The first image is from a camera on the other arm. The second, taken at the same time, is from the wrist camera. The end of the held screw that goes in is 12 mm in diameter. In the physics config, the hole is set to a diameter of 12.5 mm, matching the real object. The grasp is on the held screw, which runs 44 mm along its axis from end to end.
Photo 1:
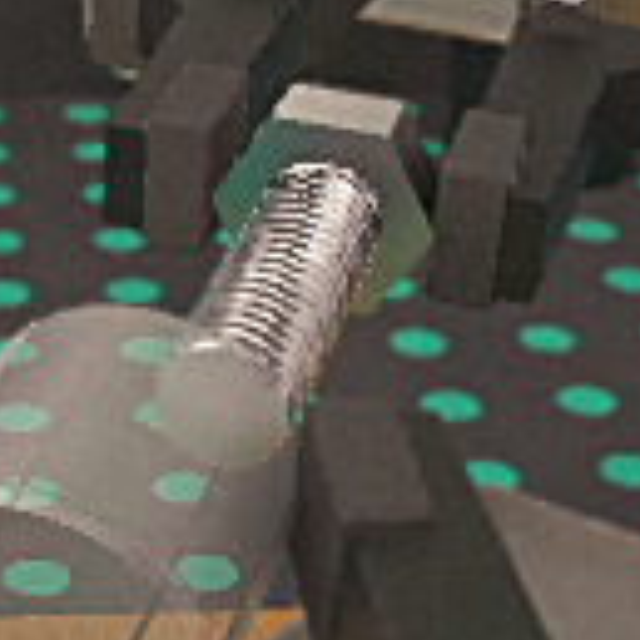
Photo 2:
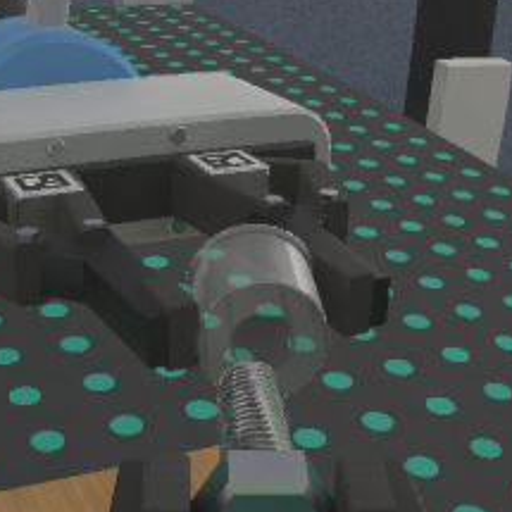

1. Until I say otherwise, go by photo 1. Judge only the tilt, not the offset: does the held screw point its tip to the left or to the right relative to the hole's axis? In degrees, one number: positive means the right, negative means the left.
-1
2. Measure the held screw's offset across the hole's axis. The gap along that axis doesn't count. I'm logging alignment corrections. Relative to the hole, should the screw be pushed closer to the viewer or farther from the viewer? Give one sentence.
It should be pushed closer to the viewer.
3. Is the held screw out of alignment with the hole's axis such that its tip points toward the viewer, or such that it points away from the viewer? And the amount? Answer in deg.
0°
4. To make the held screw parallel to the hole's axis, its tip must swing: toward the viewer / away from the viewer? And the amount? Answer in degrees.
0°
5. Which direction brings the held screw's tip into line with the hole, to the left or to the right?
left
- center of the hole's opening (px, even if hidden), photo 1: [137, 453]
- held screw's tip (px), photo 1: [221, 408]
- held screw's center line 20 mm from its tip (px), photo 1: [283, 290]
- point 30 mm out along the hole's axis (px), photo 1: [238, 268]
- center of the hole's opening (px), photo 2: [263, 343]
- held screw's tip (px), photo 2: [249, 389]
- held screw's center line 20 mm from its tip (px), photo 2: [256, 450]
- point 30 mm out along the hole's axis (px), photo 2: [278, 427]
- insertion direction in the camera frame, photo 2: [-0.03, -0.43, 0.90]
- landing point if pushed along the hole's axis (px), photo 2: [245, 356]
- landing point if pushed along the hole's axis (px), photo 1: [178, 493]
